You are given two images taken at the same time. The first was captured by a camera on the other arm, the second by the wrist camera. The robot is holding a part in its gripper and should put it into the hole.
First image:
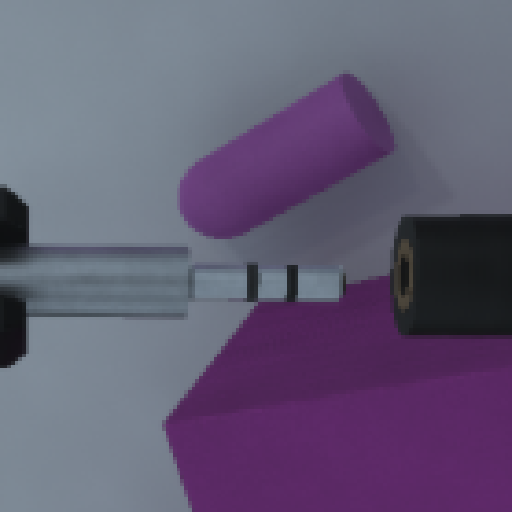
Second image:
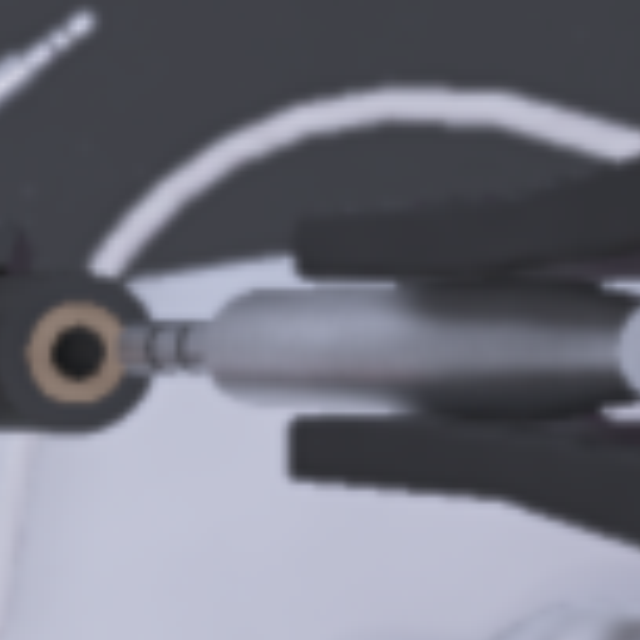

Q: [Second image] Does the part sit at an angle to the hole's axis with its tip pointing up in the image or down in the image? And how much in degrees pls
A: Up, 1 deg
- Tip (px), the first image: (343, 283)
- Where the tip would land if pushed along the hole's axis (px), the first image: (401, 283)
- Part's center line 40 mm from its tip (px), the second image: (566, 349)
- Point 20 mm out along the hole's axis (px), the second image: (247, 350)
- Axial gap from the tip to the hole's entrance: 5.0 mm
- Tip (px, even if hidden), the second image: (137, 347)
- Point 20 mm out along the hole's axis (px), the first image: (176, 276)
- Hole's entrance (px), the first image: (404, 275)
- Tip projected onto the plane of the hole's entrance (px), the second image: (99, 348)
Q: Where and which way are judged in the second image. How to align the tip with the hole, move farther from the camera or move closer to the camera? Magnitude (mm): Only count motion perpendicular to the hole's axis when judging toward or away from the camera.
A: Closer, 1.4 mm
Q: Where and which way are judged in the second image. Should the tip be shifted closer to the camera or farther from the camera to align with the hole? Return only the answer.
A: Closer
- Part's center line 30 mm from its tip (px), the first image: (15, 280)
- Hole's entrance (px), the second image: (78, 353)
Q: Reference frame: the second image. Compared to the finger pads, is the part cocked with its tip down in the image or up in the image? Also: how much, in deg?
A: 0 deg
